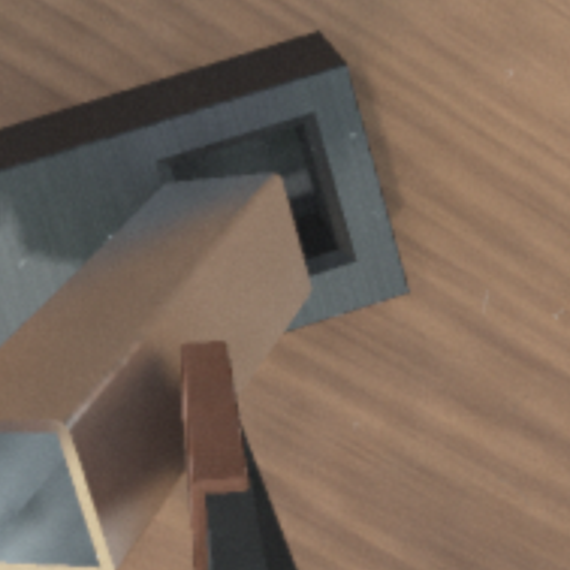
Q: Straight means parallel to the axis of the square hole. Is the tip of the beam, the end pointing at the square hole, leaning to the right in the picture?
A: Yes

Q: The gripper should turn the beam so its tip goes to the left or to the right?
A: So the tip goes to the left.

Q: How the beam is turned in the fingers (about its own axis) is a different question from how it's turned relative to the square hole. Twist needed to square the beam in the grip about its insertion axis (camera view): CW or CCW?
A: CW

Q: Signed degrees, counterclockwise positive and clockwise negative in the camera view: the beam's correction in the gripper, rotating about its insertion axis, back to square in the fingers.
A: -15°

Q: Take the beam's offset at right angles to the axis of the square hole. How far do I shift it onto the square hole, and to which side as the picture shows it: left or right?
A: 4.5 mm to the right

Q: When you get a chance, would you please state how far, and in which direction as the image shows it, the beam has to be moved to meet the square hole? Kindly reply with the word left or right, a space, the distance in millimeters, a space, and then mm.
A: right 4.5 mm

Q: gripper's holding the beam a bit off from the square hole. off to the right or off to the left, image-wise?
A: to the left
